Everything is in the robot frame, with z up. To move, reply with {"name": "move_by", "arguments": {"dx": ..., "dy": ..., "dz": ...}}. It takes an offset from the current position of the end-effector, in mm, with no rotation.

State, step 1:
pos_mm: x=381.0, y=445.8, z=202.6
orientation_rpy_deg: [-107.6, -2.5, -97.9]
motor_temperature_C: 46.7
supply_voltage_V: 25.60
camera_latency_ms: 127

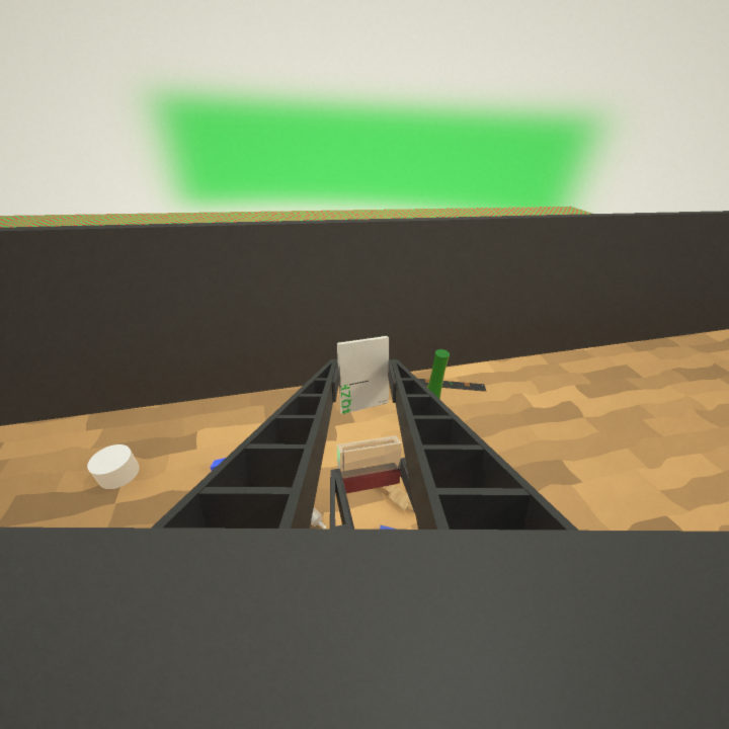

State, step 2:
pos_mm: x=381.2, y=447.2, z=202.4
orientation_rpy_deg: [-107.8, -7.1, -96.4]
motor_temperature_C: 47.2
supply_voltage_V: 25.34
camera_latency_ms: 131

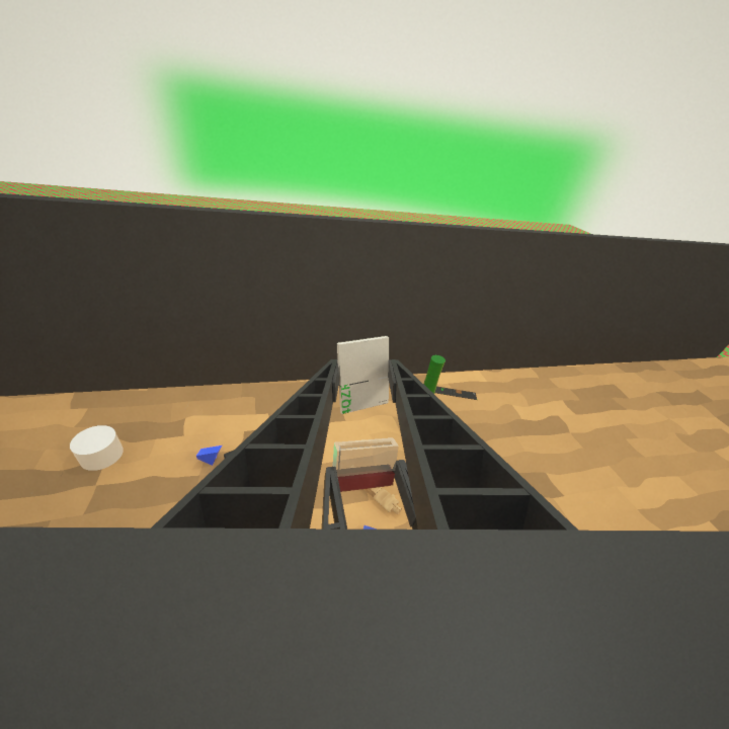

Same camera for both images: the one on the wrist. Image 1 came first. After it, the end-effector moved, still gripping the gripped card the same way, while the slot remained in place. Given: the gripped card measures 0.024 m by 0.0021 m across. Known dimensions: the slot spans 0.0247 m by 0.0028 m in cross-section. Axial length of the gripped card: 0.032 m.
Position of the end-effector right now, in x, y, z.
x=381.2, y=447.2, z=202.4
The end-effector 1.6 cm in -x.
{"name": "move_by", "arguments": {"dx": -16.0, "dy": 0.0, "dz": 0.0}}
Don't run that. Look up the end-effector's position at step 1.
x=381.0, y=445.8, z=202.6
